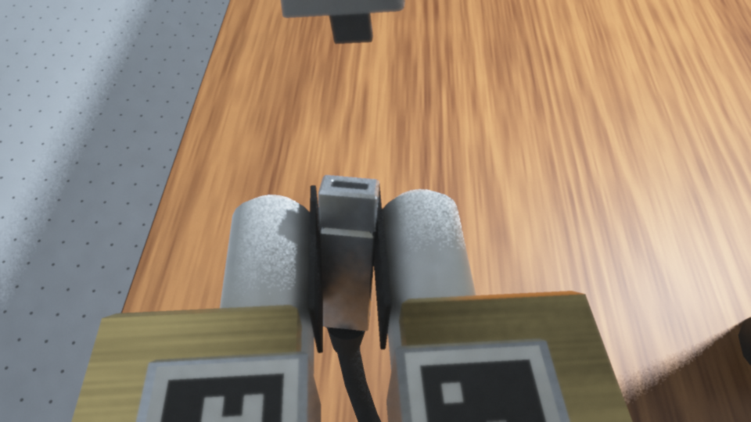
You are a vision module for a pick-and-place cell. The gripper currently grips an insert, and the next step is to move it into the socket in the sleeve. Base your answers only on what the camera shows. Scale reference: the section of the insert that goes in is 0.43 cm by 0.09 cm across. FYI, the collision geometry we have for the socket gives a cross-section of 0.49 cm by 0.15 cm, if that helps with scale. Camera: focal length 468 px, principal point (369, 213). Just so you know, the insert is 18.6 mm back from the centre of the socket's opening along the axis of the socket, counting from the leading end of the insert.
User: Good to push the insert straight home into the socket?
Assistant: No. Tilt the insert's tail end 9.5° to the right and 11.6° further from the camera, pivoting on its tip. Shift the insert 1.3 mm nearer to the camera. Then slide it straight in.
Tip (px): (353, 41)
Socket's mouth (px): (349, 184)
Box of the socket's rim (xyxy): [331, 180, 367, 189]
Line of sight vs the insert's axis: 60.7°
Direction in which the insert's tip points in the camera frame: [0.12, 0.64, 0.76]
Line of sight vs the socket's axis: 55.2°
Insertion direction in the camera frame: [-0.04, 0.78, 0.62]
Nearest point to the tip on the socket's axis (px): (352, 44)
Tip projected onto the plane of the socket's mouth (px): (350, 178)
